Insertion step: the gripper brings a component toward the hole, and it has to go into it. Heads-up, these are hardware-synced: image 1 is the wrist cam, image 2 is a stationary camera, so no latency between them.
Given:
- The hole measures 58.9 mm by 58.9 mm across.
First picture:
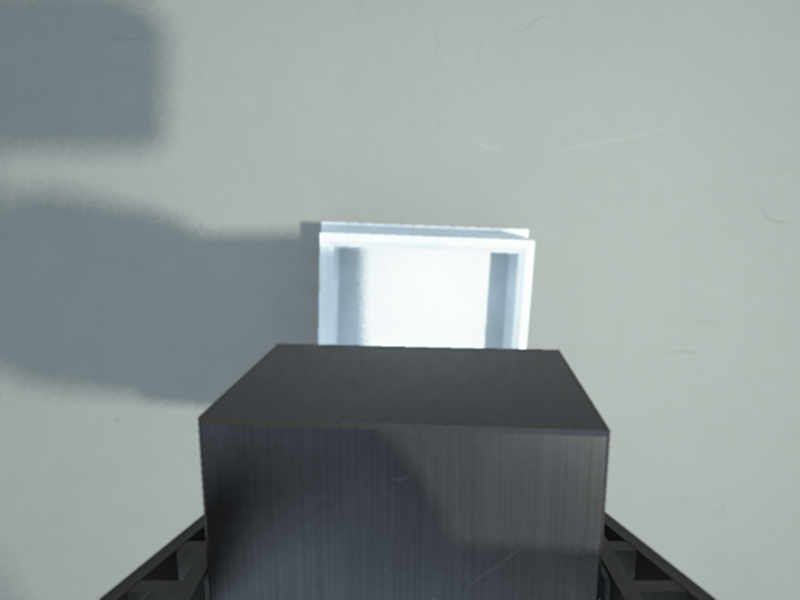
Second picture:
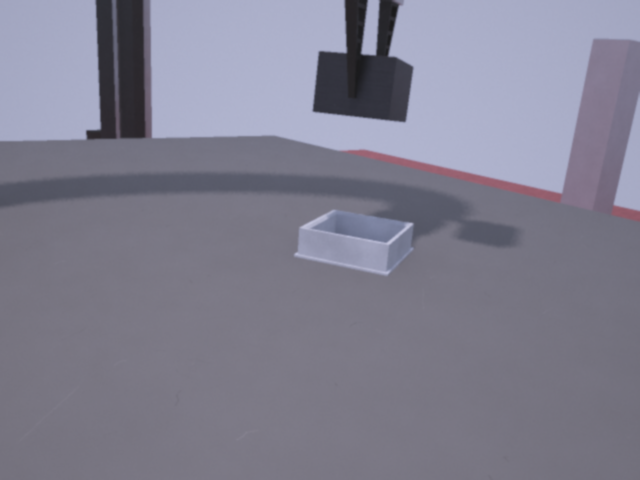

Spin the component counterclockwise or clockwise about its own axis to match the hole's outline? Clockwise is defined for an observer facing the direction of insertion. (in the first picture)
clockwise
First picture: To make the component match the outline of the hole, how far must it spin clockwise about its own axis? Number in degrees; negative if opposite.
+2
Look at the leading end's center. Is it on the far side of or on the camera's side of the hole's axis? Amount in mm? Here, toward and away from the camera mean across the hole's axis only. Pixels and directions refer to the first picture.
far side, 7.0 mm
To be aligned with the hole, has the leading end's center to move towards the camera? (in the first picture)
yes
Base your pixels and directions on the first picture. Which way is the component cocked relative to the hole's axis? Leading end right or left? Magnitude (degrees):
right, 5 degrees
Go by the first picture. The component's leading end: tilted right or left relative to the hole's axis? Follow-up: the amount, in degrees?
right, 5 degrees
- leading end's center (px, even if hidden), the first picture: (415, 476)
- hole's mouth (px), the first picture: (422, 340)
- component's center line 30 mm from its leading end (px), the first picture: (404, 564)
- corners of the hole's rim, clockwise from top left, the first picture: (333, 246), (520, 253), (506, 429), (330, 423)
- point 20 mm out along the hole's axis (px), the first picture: (425, 358)
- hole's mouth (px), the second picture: (358, 225)
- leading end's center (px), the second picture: (361, 117)
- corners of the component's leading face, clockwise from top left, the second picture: (313, 112), (338, 114), (404, 122), (387, 120)
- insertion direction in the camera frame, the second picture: [-0.08, 0.95, 0.30]
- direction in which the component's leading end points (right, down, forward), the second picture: [-0.11, 0.97, 0.22]
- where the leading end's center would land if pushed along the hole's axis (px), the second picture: (351, 222)
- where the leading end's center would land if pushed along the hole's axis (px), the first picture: (409, 362)
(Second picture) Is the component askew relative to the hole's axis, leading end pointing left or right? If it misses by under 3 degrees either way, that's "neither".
neither
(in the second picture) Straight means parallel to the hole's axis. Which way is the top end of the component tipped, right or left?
It's tipped right.
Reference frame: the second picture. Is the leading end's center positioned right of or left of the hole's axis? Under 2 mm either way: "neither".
left
